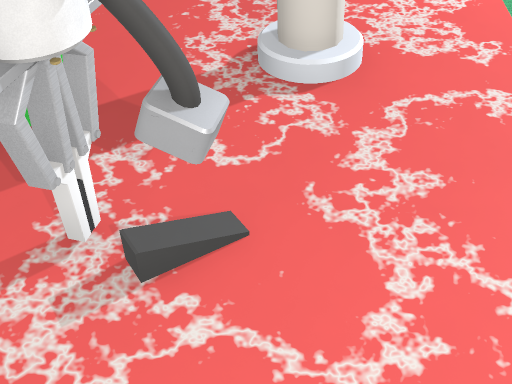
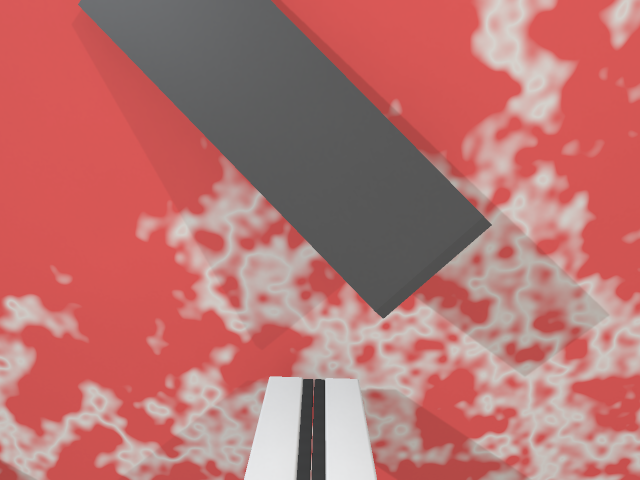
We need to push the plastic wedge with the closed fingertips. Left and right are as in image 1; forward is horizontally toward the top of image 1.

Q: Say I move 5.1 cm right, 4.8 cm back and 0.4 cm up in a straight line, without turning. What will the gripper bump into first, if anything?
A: The plastic wedge
